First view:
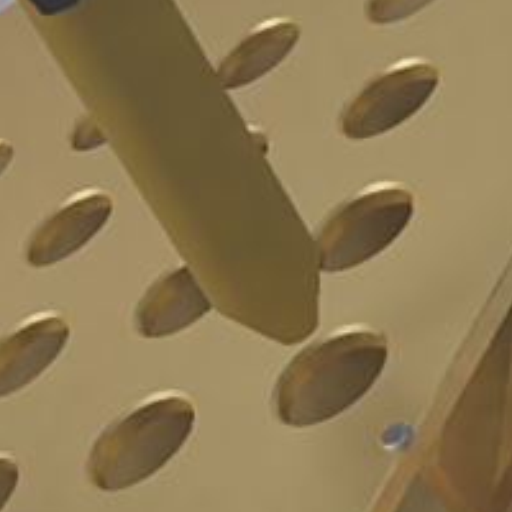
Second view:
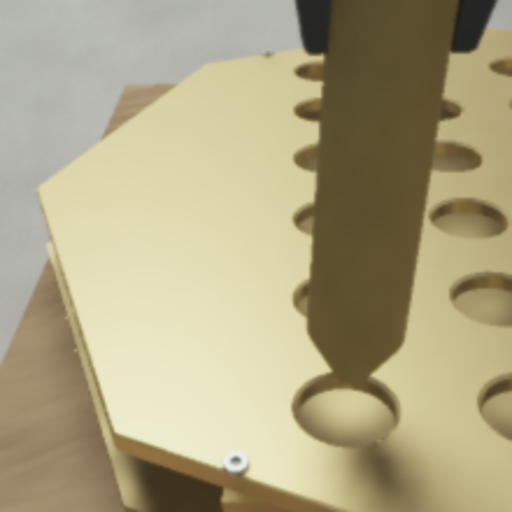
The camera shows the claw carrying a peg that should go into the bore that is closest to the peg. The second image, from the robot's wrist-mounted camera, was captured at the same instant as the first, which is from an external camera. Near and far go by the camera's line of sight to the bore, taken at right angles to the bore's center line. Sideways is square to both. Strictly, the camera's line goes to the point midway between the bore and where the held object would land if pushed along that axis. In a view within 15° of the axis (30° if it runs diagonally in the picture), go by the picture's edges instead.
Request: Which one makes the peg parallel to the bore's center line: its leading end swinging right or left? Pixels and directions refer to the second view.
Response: Right
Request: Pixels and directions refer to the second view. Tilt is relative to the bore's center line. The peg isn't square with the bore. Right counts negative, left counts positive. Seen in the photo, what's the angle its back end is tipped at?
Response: -3°
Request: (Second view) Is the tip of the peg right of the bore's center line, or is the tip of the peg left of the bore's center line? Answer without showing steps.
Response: Right
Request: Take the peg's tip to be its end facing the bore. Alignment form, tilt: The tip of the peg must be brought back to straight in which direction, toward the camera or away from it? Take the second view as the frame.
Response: The tip must be brought back 5° toward the camera.
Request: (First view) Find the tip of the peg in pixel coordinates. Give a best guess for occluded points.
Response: (298, 330)
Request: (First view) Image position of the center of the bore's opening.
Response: (328, 374)
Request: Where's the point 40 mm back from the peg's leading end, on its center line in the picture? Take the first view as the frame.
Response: (141, 74)
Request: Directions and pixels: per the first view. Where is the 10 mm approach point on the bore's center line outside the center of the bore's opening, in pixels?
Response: (286, 321)
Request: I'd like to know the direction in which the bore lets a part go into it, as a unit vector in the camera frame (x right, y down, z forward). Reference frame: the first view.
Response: [0.48, 0.66, 0.57]
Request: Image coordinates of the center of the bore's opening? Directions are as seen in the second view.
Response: (345, 407)
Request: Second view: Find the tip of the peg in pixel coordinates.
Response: (350, 370)
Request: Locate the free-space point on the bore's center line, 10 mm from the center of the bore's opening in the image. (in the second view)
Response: (347, 358)
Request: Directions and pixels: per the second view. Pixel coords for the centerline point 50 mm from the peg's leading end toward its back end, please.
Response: (382, 81)
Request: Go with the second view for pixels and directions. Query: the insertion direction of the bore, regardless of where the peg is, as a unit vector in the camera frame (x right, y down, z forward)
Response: [0.04, 0.86, 0.50]
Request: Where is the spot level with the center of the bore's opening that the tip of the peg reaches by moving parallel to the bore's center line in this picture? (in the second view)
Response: (349, 407)
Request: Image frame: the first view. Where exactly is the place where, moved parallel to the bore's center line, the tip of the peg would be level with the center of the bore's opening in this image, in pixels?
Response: (330, 370)
